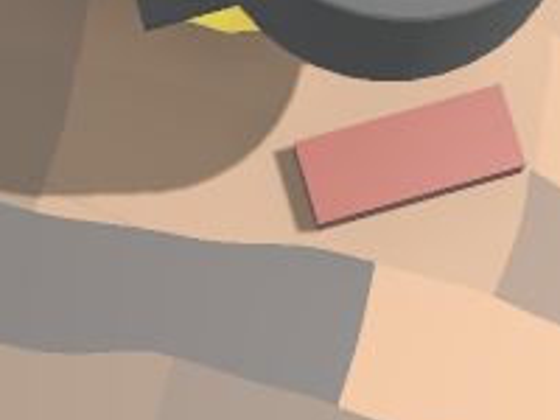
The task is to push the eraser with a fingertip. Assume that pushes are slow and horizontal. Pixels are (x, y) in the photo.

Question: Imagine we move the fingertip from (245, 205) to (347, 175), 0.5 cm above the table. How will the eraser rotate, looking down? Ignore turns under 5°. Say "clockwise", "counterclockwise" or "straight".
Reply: straight

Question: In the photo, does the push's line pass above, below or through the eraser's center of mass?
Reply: Through it

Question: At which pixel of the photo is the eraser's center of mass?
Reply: (408, 157)
